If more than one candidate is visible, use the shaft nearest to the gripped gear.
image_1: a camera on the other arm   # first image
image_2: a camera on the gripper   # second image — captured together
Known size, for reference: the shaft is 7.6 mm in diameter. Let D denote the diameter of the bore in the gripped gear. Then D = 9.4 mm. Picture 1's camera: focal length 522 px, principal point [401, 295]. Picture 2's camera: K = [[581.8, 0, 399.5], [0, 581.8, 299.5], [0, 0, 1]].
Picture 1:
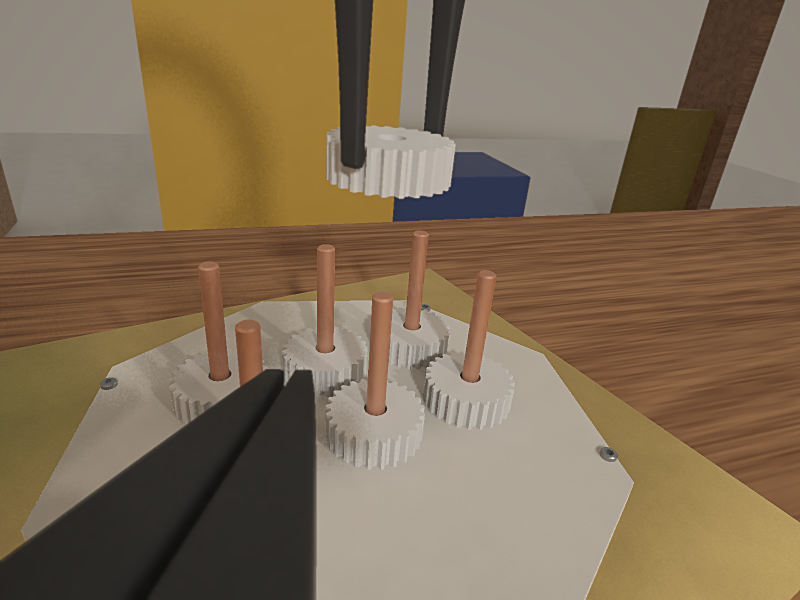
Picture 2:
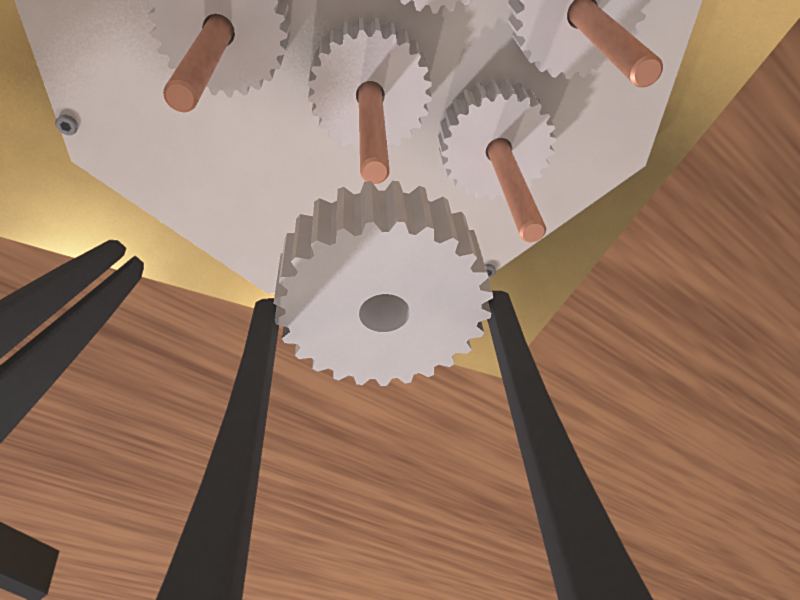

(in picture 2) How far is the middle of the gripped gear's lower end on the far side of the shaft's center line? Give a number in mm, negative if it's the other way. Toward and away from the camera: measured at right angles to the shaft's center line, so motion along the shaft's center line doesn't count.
-1

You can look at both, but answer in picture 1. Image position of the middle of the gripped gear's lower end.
[388, 179]

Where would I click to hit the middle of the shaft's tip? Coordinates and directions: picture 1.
[382, 295]

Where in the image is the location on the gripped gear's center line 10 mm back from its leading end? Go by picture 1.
[390, 148]

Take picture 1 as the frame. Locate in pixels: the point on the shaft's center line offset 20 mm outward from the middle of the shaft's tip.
[386, 243]

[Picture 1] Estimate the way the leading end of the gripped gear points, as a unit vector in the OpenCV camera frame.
[-0.08, 0.89, 0.45]

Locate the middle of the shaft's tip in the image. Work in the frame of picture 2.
[375, 172]

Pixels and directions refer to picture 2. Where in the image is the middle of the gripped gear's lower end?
[381, 269]

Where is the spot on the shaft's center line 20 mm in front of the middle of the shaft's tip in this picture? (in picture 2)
[377, 214]

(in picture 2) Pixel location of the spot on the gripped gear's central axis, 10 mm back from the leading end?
[383, 301]

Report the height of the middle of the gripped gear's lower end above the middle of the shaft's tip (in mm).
42 mm

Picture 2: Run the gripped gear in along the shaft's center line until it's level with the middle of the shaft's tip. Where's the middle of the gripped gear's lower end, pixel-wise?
[375, 169]

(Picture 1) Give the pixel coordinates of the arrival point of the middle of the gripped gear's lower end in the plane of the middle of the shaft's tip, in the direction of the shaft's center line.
[381, 294]
